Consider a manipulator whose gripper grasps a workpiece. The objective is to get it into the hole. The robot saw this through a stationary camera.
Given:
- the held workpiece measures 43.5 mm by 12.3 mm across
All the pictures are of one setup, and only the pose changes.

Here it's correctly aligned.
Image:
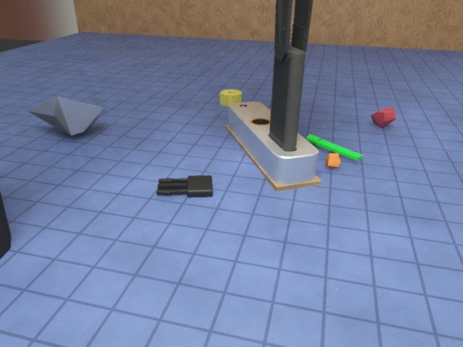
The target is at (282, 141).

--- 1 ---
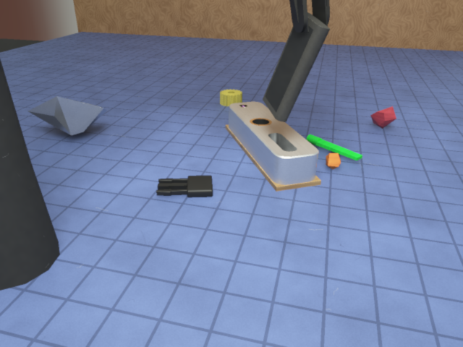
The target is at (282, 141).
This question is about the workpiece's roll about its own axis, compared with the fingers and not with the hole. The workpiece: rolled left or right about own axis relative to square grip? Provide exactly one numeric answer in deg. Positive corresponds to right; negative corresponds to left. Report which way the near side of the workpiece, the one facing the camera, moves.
-4

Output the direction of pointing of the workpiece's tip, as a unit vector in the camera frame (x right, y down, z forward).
[-0.32, 0.77, 0.55]

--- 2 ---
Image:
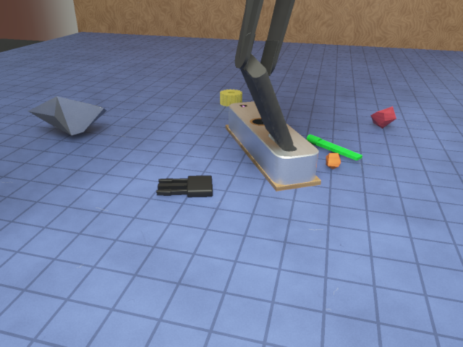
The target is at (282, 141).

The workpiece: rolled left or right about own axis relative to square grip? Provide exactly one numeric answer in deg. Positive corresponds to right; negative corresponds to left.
11

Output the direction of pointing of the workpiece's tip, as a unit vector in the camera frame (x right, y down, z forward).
[0.37, 0.59, 0.72]

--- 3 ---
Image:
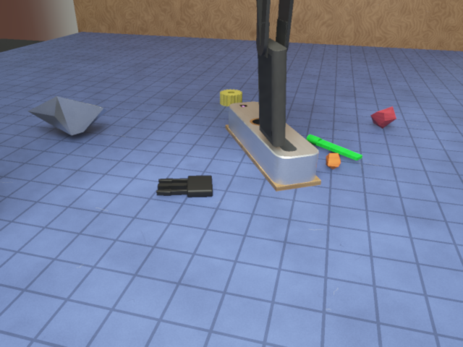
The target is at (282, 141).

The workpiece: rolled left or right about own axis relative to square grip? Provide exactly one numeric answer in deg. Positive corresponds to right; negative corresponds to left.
4

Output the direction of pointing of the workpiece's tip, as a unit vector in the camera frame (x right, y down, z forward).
[0.07, 0.84, 0.54]

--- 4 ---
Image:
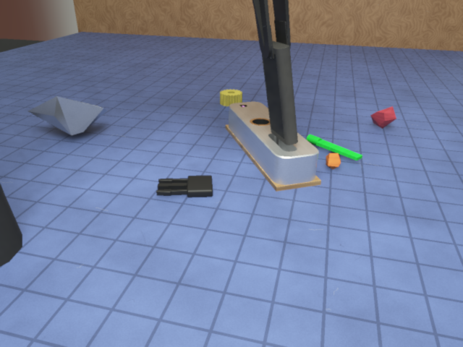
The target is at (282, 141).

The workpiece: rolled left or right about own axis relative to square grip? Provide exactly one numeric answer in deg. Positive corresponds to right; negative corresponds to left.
0

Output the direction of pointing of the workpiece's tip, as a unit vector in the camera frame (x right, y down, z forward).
[0.16, 0.87, 0.46]

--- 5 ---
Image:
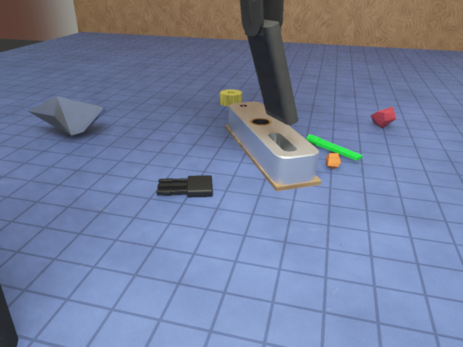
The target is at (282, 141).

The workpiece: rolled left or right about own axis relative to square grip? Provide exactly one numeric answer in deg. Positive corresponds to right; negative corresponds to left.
-13

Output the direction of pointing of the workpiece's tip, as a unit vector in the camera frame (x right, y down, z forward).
[0.27, 0.80, 0.54]

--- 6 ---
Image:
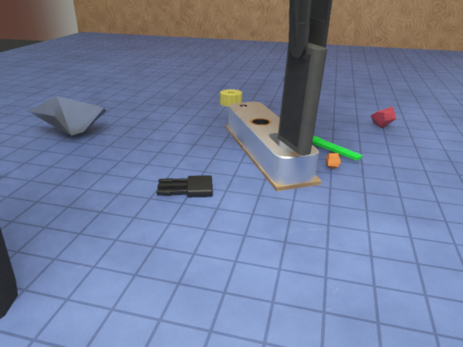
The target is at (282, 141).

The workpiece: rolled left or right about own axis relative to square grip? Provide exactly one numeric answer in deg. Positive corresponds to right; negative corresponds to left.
0

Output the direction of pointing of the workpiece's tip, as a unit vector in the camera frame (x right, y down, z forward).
[-0.04, 0.88, 0.47]

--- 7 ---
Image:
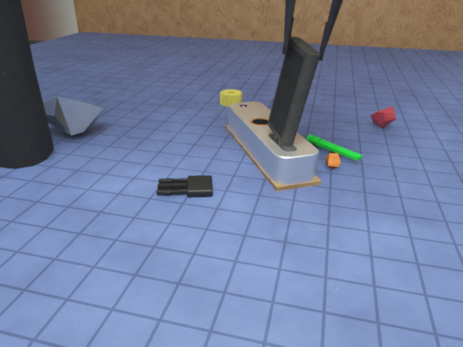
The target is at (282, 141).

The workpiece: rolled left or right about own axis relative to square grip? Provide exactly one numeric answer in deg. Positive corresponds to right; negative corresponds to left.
31

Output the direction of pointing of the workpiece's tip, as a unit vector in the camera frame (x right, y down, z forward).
[-0.16, 0.80, 0.58]
